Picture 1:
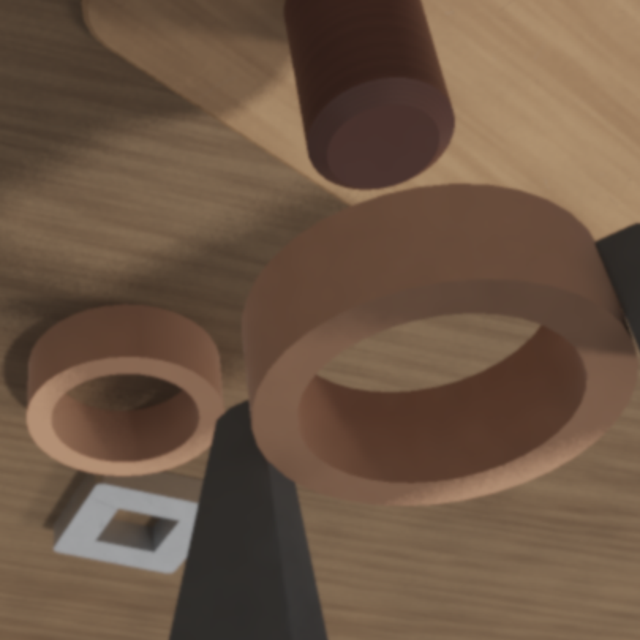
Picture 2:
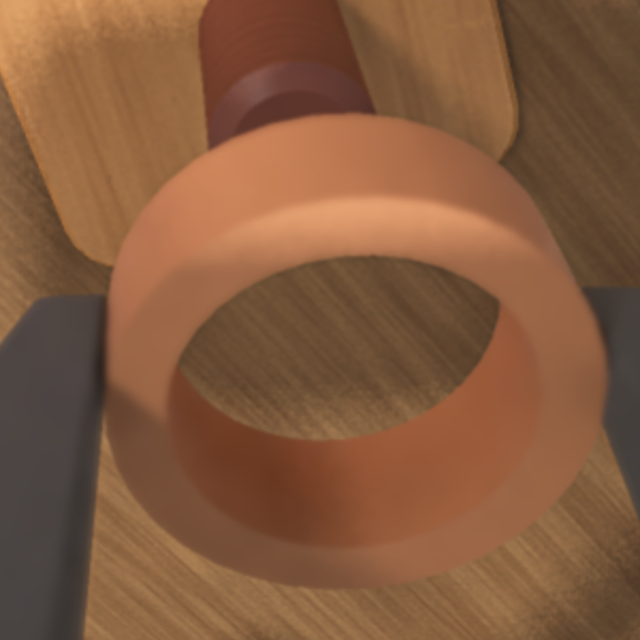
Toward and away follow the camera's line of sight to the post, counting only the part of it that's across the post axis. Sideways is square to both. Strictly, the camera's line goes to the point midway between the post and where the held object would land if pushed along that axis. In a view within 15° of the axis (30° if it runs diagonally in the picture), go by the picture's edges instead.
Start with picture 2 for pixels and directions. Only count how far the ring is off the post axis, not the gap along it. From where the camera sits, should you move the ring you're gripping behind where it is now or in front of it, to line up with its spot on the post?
In front
